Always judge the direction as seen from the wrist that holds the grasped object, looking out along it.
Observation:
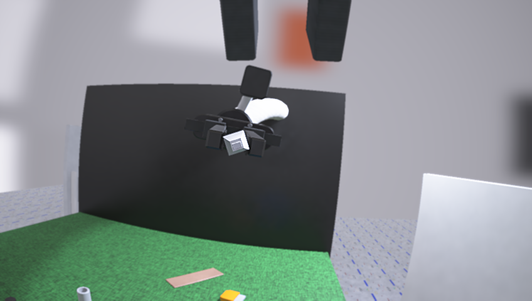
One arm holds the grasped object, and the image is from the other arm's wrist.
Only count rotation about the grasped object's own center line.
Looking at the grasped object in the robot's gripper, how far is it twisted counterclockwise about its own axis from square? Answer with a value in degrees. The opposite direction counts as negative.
-28
